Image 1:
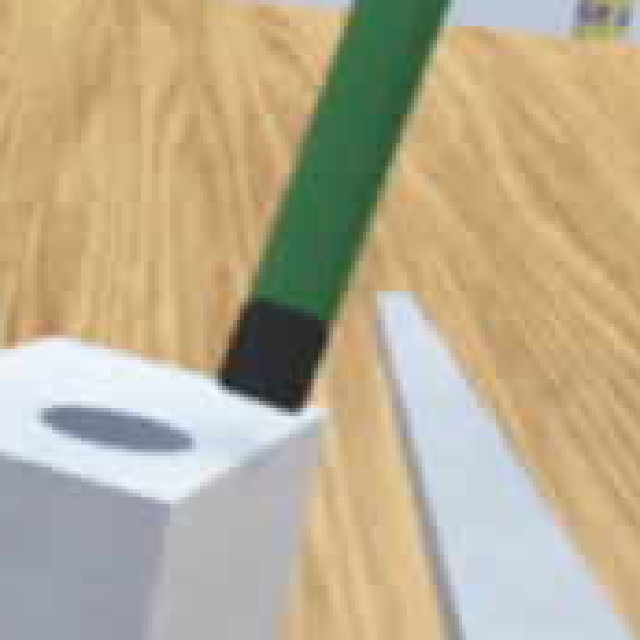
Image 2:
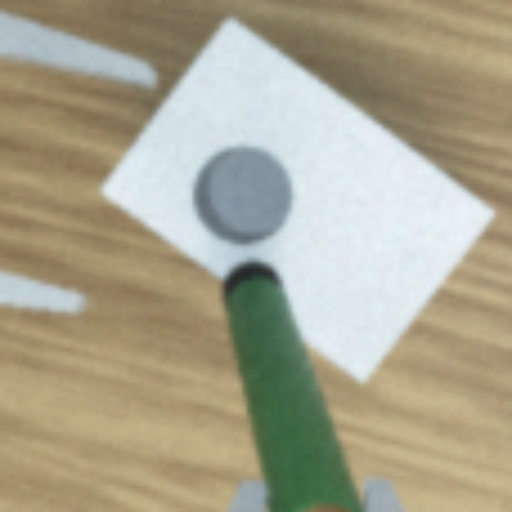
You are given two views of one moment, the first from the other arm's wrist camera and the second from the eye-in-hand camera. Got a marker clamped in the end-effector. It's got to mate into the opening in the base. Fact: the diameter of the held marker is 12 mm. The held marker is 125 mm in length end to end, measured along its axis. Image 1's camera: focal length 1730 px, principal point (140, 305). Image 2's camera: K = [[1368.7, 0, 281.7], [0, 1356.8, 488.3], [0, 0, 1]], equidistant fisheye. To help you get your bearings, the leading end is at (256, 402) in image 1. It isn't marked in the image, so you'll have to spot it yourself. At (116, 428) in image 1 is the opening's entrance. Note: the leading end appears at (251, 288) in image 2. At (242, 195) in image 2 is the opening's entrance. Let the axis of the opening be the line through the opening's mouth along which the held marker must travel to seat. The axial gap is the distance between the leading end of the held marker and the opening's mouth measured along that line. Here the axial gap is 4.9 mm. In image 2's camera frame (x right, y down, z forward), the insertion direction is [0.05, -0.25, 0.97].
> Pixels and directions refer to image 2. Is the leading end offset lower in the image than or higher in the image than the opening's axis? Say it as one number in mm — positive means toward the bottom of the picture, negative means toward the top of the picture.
18.2

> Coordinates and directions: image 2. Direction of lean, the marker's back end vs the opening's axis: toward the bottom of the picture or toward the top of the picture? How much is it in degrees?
down, 12 degrees

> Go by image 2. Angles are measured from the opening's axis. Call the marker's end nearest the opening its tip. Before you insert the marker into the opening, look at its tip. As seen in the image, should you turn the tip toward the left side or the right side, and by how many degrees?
The right side, 9 degrees

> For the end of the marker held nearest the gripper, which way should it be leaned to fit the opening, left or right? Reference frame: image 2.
left
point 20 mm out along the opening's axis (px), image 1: (147, 271)
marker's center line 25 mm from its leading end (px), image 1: (323, 218)
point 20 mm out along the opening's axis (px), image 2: (234, 198)
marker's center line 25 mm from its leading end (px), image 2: (264, 331)
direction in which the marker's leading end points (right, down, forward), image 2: [-0.11, -0.44, 0.89]
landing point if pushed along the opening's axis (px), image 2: (253, 285)
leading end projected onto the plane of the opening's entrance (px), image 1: (249, 439)

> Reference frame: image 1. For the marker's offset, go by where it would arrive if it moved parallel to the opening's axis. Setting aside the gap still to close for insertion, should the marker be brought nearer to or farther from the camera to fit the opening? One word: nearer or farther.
nearer

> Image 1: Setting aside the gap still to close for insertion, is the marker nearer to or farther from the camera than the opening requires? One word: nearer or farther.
farther

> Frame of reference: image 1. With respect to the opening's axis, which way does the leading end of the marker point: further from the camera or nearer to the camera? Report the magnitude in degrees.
nearer, 13 degrees
